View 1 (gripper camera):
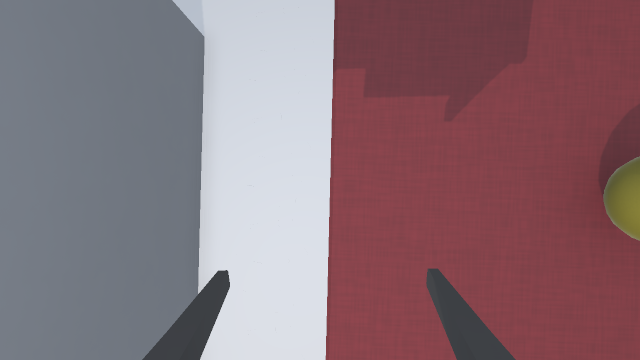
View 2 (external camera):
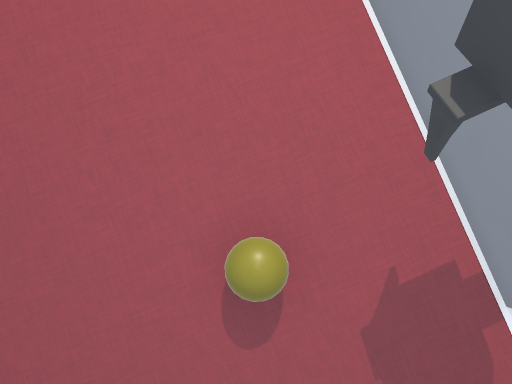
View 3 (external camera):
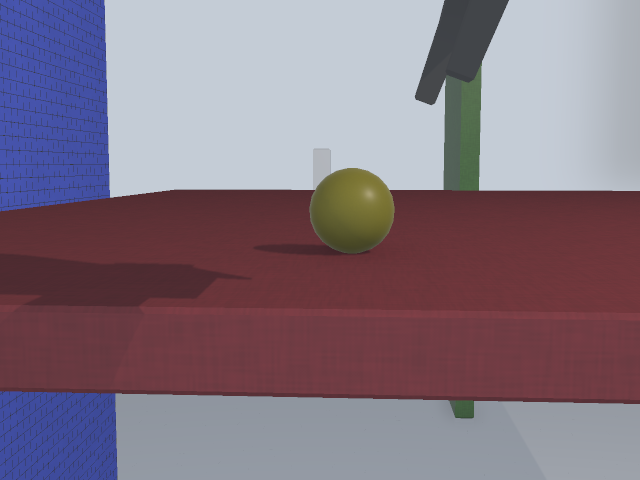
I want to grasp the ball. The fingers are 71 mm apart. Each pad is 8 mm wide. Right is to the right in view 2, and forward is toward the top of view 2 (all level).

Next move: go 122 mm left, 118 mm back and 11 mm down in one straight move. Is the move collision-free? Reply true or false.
true
